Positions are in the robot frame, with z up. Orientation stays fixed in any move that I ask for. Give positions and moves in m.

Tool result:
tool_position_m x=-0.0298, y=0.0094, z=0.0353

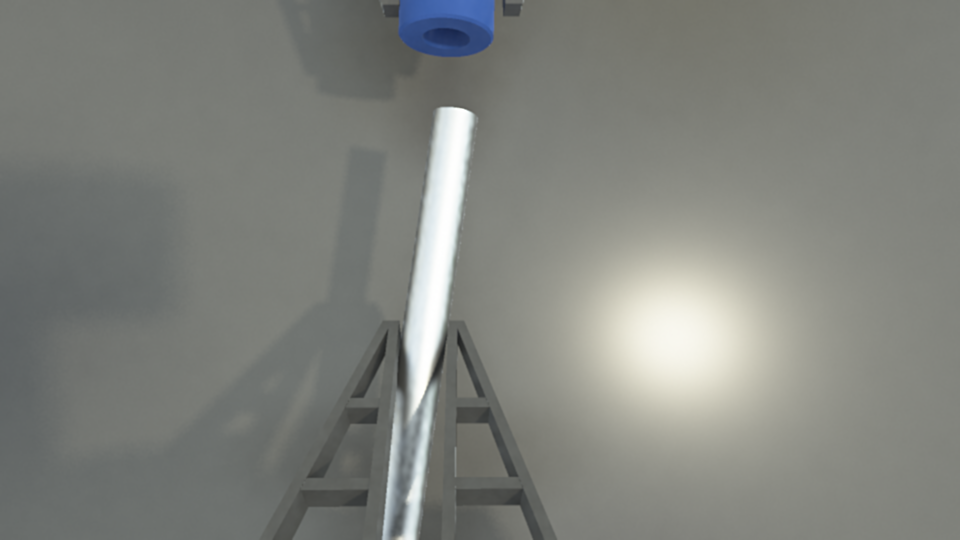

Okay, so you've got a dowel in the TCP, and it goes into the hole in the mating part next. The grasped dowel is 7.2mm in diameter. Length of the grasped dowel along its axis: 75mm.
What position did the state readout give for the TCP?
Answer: x=-0.0298, y=0.0094, z=0.0353
